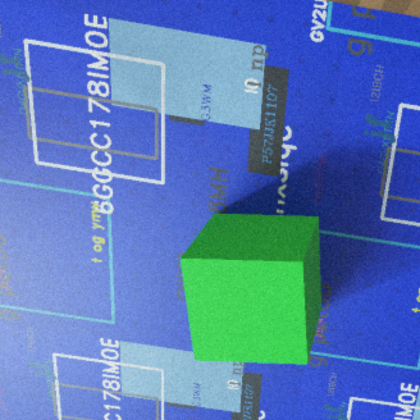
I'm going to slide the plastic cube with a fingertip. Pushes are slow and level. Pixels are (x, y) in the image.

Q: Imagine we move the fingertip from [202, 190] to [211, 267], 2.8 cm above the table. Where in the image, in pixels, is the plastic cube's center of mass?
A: [258, 285]

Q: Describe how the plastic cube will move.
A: It slides, and turns counterclockwise by about 20° (seen from above).
